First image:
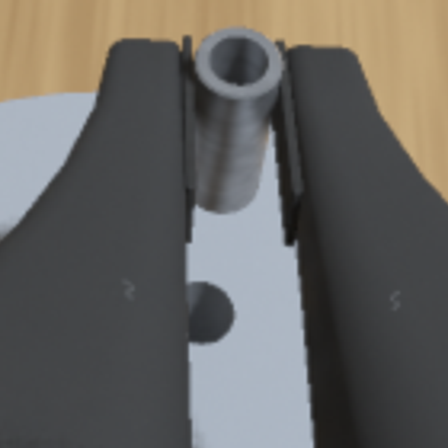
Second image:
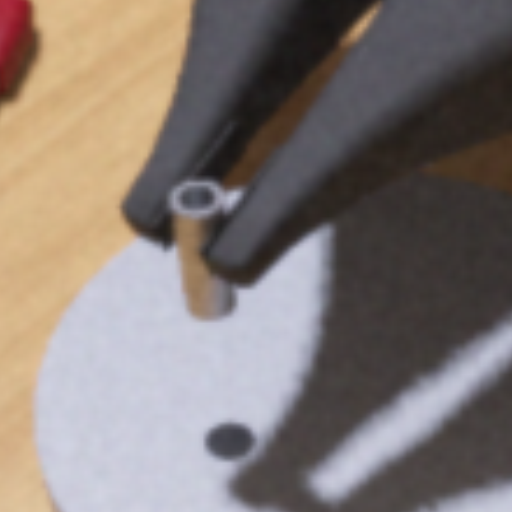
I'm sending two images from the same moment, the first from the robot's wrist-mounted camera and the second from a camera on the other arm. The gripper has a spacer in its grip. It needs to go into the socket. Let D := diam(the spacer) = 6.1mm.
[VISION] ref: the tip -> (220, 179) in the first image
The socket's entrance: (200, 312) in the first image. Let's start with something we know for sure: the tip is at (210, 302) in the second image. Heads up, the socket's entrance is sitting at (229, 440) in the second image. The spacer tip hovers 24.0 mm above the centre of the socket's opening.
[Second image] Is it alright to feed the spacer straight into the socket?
Yes. It's lined up and straight, so guide it straight in.
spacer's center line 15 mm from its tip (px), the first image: (237, 69)
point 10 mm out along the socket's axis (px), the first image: (208, 263)
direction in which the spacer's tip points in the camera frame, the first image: [-0.02, 0.59, 0.80]
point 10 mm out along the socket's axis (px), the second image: (222, 385)
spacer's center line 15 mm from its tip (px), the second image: (198, 205)
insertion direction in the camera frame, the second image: [-0.04, 0.61, 0.79]
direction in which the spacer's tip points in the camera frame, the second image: [-0.05, 0.61, 0.79]
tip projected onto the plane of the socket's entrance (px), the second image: (229, 441)
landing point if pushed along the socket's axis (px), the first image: (199, 311)
